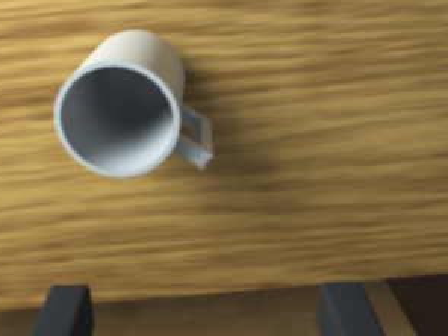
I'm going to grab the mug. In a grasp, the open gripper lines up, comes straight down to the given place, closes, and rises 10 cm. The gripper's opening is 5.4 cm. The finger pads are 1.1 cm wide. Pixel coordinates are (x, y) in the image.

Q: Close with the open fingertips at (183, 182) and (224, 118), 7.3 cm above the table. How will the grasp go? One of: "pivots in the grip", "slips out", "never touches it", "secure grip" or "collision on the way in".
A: secure grip
